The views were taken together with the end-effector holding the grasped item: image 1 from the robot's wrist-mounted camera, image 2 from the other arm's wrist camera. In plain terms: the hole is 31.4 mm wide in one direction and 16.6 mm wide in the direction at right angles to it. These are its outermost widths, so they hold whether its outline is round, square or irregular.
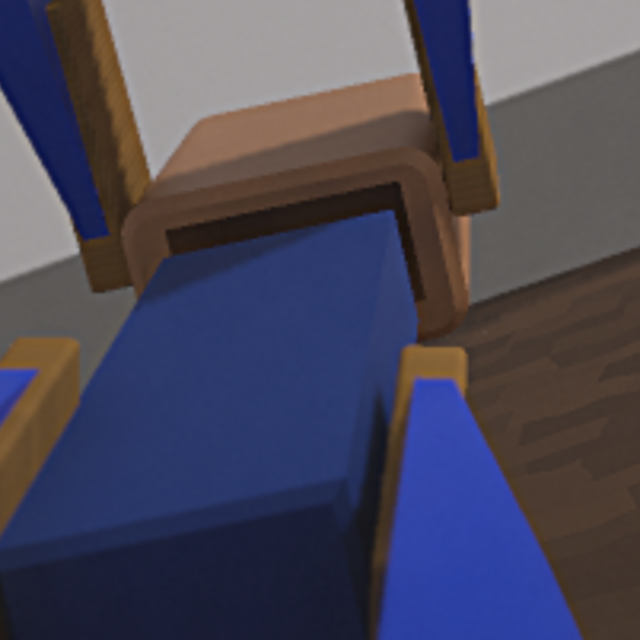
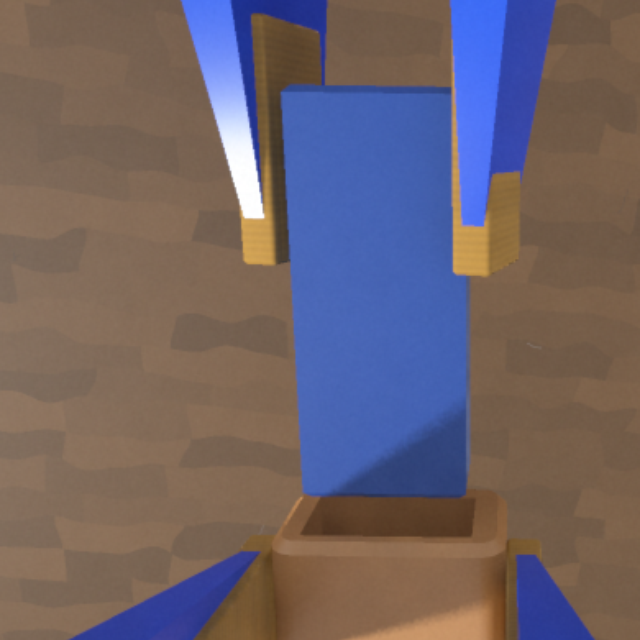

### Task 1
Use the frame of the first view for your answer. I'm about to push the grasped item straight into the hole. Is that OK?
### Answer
Yes. It's lined up and straight, so push it straight in.
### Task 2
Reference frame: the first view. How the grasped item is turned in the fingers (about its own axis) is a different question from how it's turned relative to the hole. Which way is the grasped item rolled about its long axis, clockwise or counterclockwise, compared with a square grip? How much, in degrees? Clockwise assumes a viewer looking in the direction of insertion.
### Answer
Counterclockwise, 13.8°
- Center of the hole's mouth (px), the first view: [296, 265]
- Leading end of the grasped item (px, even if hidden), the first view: [292, 285]
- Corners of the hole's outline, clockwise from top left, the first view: [164, 230], [399, 180], [426, 299], [193, 349]
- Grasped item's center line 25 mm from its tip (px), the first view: [265, 366]
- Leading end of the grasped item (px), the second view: [390, 483]
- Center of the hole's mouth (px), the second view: [392, 515]
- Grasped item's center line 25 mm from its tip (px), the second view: [387, 356]
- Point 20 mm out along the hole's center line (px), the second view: [389, 417]
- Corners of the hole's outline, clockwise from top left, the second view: [320, 496], [475, 498], [471, 537], [299, 535]
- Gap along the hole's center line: 6.6 mm
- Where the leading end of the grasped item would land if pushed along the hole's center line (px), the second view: [391, 515]
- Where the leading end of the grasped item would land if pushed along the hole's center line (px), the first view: [298, 267]
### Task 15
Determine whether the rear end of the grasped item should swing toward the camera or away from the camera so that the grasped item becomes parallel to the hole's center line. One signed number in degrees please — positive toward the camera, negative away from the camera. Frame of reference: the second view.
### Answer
0.0
